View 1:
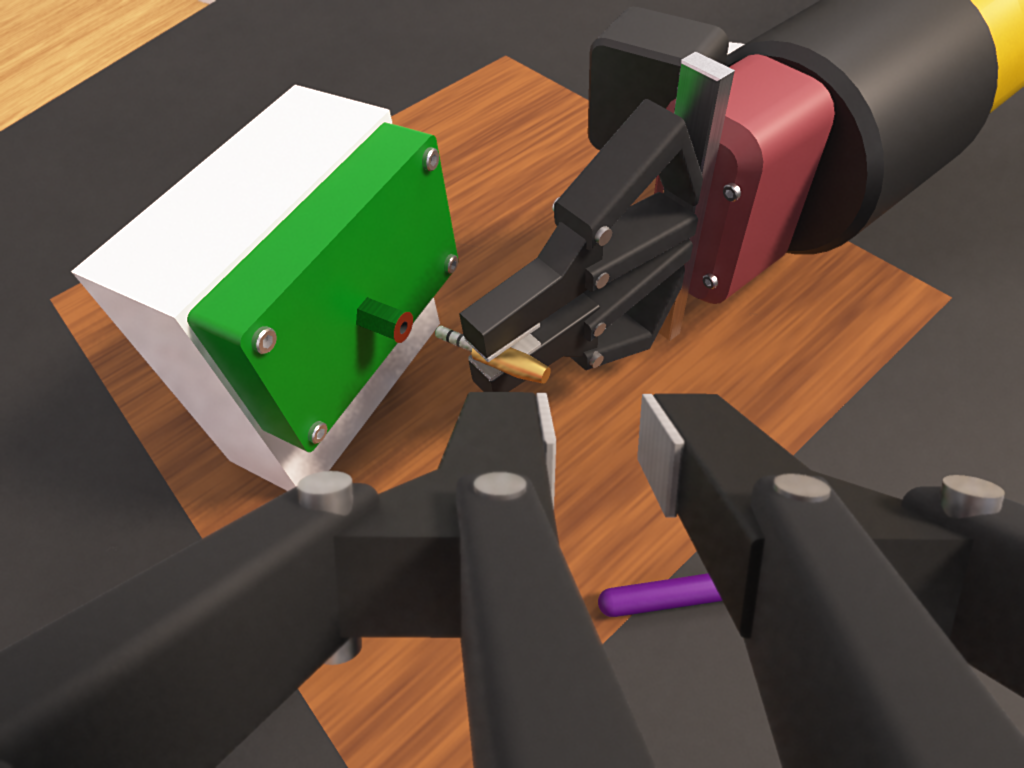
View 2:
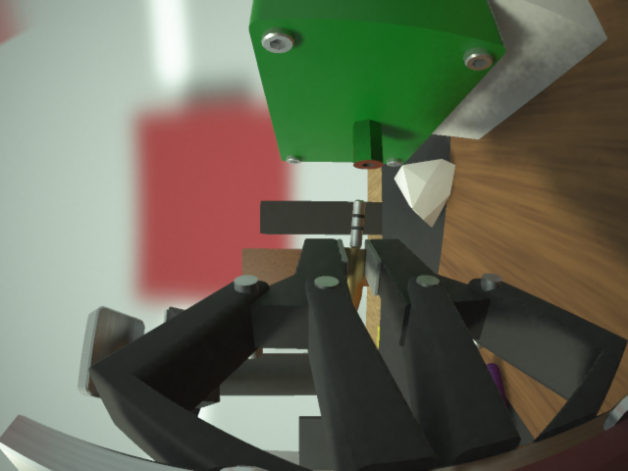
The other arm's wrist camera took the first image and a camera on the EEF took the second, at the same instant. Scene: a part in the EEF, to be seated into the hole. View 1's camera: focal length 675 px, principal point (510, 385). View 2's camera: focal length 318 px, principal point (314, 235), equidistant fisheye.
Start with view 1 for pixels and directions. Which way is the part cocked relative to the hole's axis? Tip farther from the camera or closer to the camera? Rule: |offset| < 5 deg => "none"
Farther

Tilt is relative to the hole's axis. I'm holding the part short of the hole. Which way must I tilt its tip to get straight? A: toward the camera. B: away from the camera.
A

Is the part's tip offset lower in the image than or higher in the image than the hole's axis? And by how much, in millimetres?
Higher, 3 mm

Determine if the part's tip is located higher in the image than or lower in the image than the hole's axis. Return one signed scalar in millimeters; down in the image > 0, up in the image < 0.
-3

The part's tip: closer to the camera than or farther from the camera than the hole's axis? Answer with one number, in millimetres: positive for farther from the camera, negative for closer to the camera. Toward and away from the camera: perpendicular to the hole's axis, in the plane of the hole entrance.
-2

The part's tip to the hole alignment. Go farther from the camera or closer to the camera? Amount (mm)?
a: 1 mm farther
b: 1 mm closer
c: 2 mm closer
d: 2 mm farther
d

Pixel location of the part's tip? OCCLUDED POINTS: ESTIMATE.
(437, 331)

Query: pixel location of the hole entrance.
(403, 327)

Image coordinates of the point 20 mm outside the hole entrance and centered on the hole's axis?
(464, 351)

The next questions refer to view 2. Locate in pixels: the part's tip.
(359, 200)

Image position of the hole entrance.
(368, 164)

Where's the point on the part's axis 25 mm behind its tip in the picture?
(351, 285)

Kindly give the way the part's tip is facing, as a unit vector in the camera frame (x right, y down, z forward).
[0.10, -1.00, 0.01]

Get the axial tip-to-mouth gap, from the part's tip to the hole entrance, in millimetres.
11 mm

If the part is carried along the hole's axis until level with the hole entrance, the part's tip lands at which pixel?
(359, 163)

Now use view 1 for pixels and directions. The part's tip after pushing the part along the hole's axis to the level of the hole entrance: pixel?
(403, 317)
